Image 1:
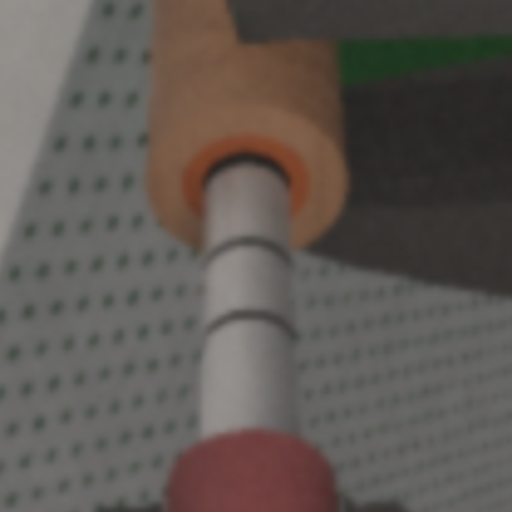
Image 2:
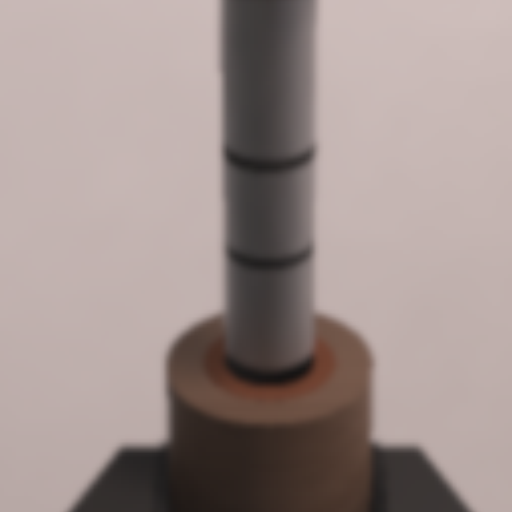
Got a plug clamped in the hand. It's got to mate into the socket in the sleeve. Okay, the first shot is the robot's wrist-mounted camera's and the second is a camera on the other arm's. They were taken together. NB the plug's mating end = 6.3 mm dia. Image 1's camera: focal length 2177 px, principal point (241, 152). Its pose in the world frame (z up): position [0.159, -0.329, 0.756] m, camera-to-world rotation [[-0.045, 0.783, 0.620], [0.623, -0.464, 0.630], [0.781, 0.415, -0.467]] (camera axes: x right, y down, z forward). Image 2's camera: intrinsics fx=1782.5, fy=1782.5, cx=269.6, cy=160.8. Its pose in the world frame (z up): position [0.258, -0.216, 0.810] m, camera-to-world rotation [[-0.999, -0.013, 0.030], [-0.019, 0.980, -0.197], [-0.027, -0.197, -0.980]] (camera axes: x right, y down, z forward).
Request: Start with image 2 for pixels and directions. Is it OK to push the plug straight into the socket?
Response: Yes. It's lined up and straight, so guide it straight in.
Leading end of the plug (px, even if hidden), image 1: (246, 190)
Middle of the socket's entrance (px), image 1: (246, 185)
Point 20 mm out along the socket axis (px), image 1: (249, 372)
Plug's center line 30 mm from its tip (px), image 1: (252, 489)
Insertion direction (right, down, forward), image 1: [-0.01, -0.62, 0.78]
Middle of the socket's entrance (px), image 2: (269, 362)
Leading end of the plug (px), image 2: (269, 354)
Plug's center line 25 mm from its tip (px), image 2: (268, 35)
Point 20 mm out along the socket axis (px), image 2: (268, 112)
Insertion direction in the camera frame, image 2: [0.00, 0.88, 0.47]
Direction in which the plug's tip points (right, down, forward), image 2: [0.00, 0.88, 0.47]
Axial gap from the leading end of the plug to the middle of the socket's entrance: 1 mm
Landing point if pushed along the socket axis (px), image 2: (269, 362)
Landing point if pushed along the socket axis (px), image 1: (246, 185)
